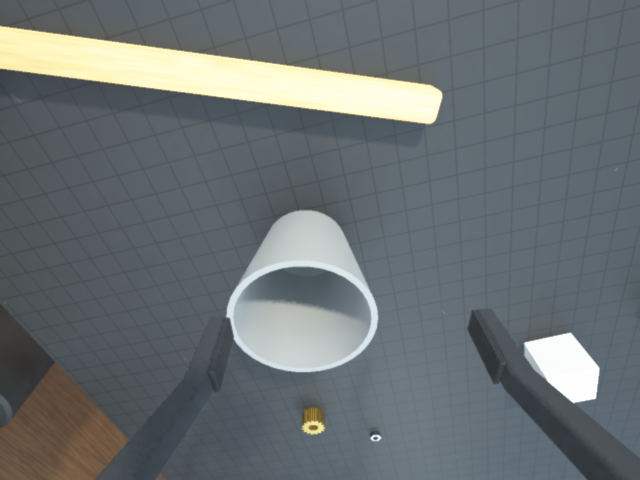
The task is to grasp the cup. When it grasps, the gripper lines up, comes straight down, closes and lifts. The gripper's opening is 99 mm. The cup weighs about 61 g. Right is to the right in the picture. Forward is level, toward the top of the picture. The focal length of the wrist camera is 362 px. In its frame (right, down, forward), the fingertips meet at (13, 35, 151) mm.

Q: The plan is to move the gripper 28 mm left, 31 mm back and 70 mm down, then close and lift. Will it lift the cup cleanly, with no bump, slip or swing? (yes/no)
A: yes
